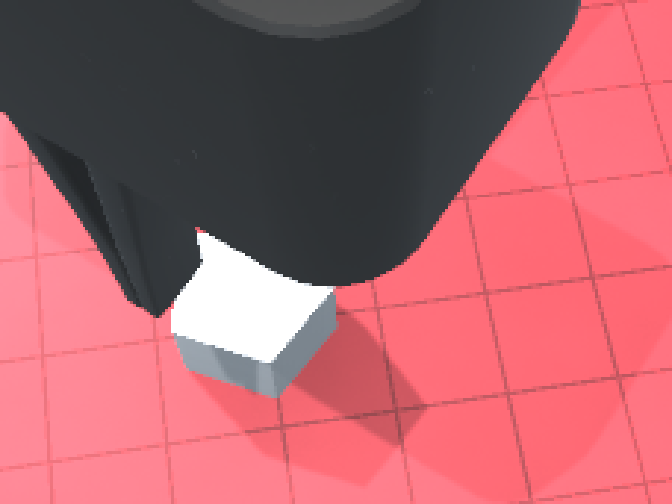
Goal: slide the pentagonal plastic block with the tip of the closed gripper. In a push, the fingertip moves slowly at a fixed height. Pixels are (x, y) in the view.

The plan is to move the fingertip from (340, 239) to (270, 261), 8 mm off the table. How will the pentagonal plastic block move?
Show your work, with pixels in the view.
In the view, it goes mostly left.
The center of mass is at (251, 306). Projected to the push's height, it's at (253, 315).
The push's line passes above the center of mass.
Pushing left, above the center of mass, turns it counterclockwise.
Answer: It slides, and turns counterclockwise by about 25° (seen from above).
